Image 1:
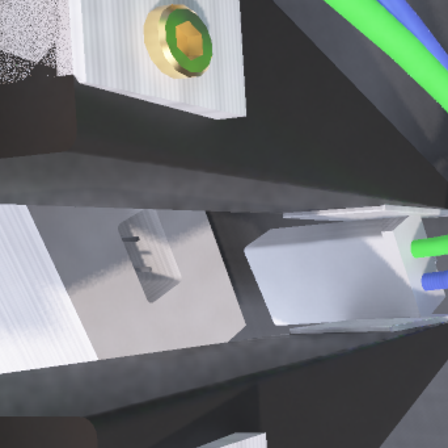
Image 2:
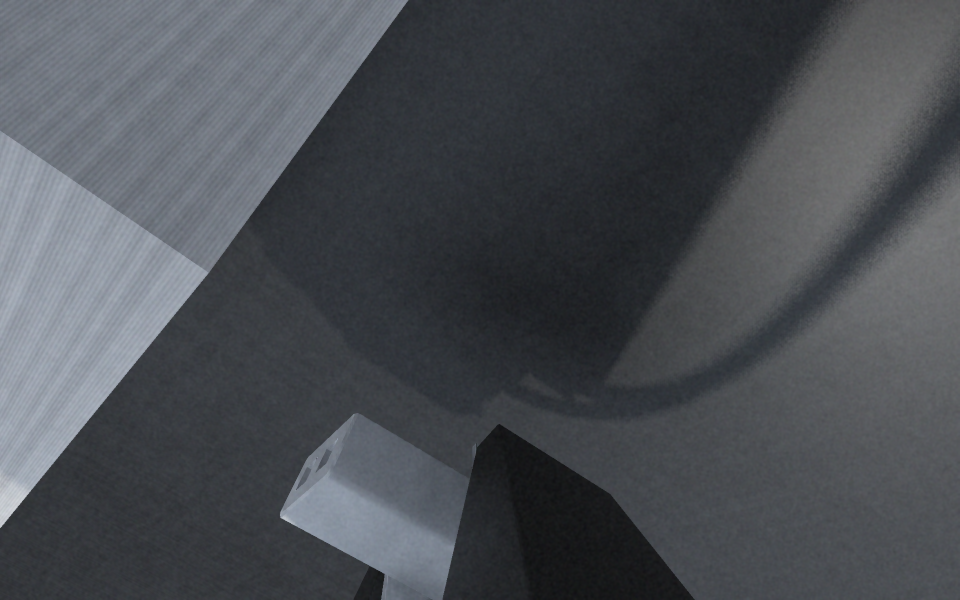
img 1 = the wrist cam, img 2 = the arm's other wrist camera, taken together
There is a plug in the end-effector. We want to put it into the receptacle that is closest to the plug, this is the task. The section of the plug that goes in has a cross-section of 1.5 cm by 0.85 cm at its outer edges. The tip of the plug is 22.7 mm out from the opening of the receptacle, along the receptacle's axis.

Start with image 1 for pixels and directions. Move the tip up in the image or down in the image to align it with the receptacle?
Up
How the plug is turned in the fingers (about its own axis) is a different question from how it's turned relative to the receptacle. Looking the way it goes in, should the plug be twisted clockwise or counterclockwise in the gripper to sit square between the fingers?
It should be twisted clockwise in the gripper.
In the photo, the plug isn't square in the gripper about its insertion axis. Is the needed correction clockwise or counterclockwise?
Clockwise
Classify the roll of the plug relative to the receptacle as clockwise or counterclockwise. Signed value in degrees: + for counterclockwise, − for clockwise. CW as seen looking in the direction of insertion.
-2
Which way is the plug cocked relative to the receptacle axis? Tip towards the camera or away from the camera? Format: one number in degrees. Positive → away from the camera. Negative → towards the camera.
+3
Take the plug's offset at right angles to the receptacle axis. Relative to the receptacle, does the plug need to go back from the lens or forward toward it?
Forward toward the lens, 3 mm.
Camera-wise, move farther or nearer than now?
Nearer
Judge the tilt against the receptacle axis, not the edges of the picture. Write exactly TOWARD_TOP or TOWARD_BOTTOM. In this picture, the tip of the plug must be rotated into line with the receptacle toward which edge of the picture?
TOWARD_TOP
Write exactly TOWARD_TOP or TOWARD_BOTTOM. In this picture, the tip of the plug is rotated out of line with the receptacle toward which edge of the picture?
TOWARD_BOTTOM
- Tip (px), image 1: [273, 277]
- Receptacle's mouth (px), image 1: [151, 254]
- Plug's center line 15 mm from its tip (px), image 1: [347, 271]
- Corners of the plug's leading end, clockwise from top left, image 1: [241, 248], [271, 227], [301, 303], [274, 327]
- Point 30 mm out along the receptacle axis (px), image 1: [301, 257]
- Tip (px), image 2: [316, 465]
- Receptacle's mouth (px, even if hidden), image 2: [142, 340]
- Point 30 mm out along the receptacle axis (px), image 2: [386, 494]
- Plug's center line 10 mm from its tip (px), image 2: [391, 507]
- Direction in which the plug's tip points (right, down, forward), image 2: [-0.81, -0.53, -0.23]
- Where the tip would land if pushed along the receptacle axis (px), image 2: [134, 351]
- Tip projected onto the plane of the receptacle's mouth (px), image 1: [162, 274]
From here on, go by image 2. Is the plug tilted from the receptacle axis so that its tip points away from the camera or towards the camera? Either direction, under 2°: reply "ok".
Away
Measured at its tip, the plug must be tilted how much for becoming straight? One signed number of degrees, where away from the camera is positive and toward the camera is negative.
-5°
